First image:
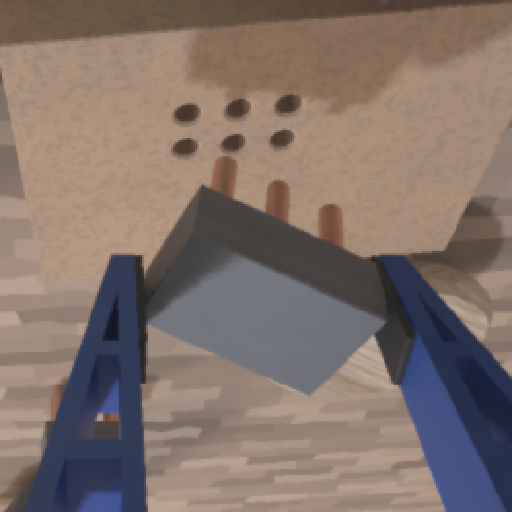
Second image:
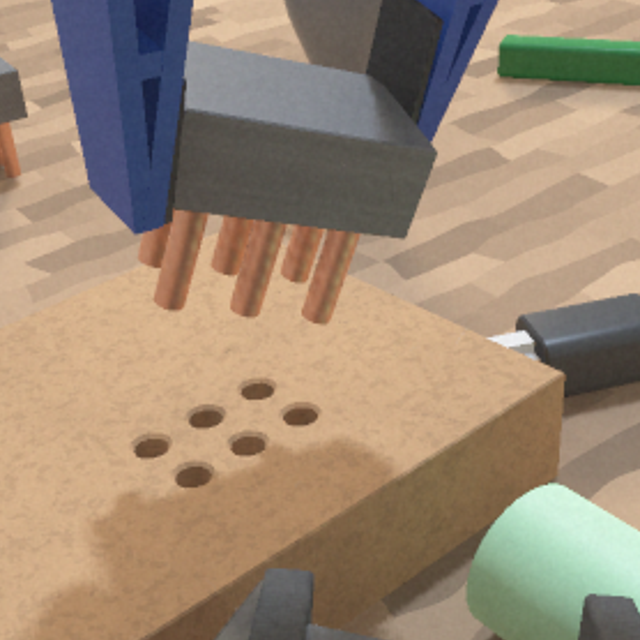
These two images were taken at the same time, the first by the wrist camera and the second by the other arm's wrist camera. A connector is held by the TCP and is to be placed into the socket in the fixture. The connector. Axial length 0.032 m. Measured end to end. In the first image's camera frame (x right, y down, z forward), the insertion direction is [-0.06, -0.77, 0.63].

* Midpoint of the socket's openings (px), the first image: x=236, y=128
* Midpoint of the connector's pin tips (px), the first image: x=263, y=208
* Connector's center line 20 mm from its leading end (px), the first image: x=258, y=273
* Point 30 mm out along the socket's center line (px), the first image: x=261, y=228
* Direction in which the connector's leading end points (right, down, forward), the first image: [0.22, -0.60, 0.77]
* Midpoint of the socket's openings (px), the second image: x=226, y=429
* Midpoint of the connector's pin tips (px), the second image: x=234, y=288
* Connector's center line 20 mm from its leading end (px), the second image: x=268, y=171
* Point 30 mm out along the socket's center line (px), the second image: x=204, y=275
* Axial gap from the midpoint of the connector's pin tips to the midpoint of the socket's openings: 30.2 mm
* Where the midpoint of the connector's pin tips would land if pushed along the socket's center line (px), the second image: x=254, y=445
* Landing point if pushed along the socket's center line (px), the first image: x=237, y=107
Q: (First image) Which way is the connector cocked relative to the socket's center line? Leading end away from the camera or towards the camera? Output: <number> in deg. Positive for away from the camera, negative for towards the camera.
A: 17.5
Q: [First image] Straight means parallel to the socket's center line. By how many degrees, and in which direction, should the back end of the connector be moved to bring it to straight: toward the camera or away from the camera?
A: 17.5°, away from the camera
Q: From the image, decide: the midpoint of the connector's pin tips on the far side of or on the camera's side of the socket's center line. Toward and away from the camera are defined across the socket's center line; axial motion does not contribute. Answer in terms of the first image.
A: Camera's side
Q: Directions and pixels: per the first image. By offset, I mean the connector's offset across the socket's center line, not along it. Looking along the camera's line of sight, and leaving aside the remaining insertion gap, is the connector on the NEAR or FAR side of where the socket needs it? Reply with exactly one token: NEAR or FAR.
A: NEAR
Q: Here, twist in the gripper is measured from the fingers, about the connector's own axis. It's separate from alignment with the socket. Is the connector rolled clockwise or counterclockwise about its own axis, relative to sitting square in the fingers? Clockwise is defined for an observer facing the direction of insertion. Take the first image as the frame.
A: Clockwise
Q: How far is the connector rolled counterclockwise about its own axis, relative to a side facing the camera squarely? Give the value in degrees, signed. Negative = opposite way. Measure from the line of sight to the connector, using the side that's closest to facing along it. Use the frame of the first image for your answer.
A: -25.4
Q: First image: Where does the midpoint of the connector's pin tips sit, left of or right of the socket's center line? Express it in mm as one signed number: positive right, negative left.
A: 1.5
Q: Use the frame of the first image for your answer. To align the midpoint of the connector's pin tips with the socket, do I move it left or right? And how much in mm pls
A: 1.5 mm left
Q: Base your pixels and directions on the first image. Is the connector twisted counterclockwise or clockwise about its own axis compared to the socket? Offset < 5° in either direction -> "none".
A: Clockwise
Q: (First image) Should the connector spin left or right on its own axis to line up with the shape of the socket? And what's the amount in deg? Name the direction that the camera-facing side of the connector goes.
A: 23.6° left
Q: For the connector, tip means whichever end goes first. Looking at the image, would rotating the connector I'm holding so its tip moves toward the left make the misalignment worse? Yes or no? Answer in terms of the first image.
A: No
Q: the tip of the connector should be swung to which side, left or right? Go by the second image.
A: right
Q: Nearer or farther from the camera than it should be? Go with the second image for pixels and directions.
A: nearer
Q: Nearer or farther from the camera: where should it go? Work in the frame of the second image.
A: farther
